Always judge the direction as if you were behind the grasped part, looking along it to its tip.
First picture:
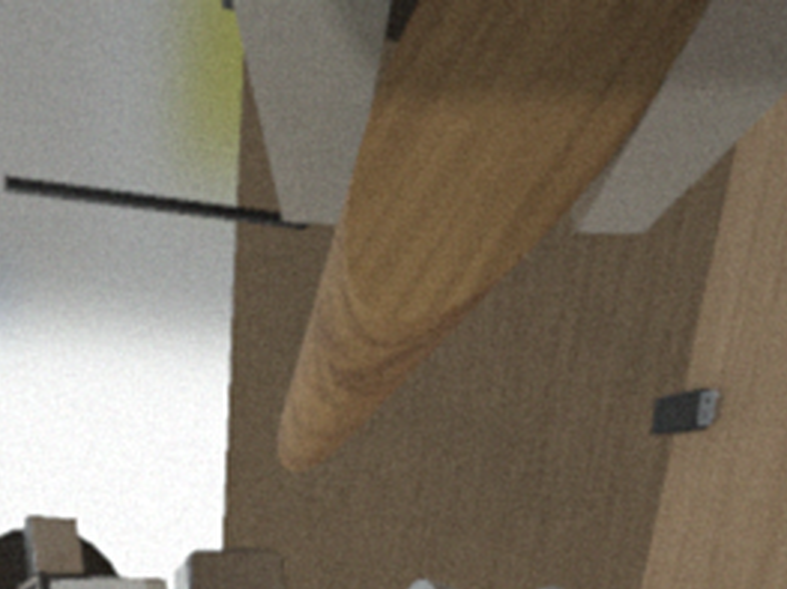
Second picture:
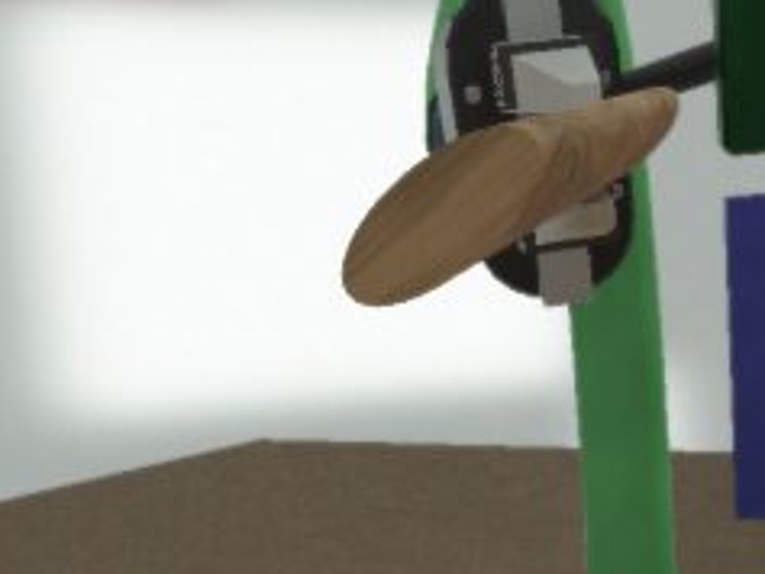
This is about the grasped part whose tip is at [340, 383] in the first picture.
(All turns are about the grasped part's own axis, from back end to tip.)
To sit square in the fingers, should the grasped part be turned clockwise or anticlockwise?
anticlockwise
